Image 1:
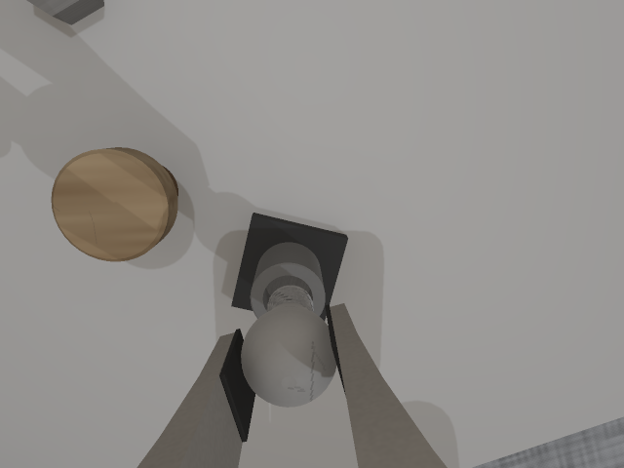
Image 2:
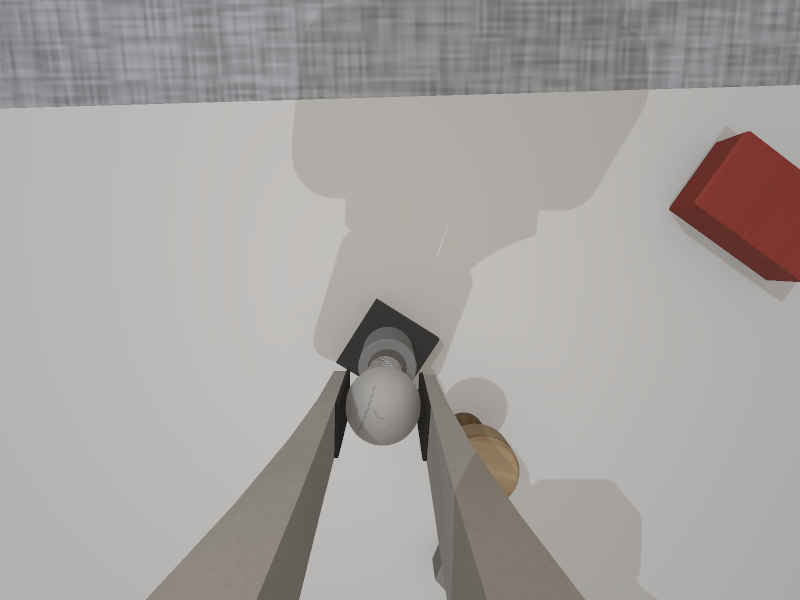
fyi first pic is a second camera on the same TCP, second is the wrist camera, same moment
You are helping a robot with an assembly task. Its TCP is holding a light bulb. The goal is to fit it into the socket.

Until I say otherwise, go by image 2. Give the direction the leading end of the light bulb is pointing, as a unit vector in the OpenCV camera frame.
[-0.02, -0.13, 0.99]

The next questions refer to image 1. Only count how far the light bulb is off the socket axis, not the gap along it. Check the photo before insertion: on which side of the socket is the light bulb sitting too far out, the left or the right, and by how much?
The right, 1 mm

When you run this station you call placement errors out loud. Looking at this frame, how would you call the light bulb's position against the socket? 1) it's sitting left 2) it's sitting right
2

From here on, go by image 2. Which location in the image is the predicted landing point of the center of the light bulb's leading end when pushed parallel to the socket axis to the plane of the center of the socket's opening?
[385, 367]

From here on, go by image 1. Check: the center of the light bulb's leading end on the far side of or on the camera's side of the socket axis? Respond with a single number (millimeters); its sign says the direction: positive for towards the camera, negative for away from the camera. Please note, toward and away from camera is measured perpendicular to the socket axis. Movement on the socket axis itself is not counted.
0

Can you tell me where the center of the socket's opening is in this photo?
[287, 299]

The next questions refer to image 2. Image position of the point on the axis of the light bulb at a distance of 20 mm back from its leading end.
[383, 397]

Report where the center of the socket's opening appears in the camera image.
[387, 368]

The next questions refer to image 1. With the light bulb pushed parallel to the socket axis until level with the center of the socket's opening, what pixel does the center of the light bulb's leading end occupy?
[290, 298]

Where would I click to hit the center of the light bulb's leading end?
[290, 305]

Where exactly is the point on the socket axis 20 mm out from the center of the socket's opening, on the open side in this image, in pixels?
[286, 334]

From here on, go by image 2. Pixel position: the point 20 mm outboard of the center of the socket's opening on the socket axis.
[386, 390]

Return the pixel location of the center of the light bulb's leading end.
[384, 372]

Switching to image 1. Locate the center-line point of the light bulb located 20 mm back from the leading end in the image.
[289, 343]
